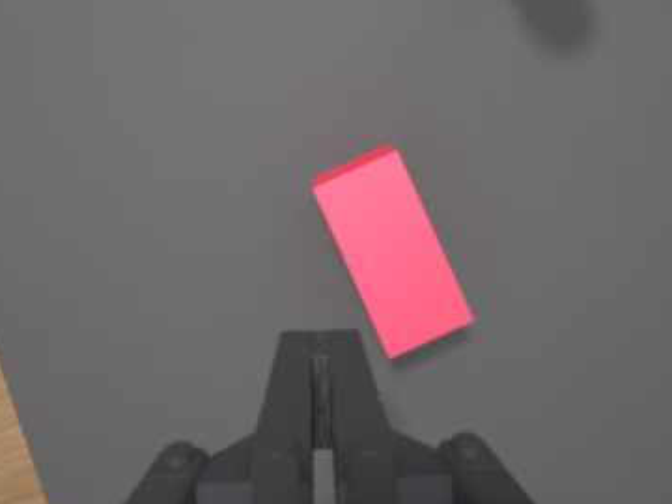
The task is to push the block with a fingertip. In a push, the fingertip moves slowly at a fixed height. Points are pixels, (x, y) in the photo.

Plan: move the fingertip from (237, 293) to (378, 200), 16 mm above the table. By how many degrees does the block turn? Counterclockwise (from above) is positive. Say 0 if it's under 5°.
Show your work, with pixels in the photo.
In the photo, it goes mostly right.
The center of mass is at (388, 245).
The push's line passes above the center of mass.
Pushing right, above the center of mass, turns it clockwise.
Answer: -42
